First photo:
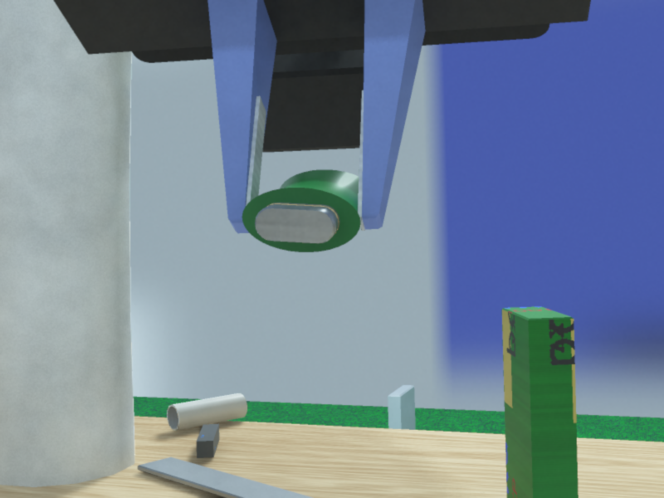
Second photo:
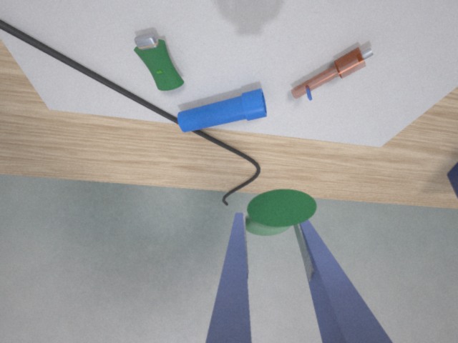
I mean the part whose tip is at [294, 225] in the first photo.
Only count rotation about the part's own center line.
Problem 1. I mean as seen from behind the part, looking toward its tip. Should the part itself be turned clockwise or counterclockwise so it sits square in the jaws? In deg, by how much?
clockwise, 5 deg
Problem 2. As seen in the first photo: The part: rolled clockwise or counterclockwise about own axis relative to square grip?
clockwise
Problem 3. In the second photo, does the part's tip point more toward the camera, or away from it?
away
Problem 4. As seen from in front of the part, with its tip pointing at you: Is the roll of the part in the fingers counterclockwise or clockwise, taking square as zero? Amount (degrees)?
clockwise, 5 deg
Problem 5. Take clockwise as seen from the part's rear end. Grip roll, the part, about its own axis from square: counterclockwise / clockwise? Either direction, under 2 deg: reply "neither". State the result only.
counterclockwise
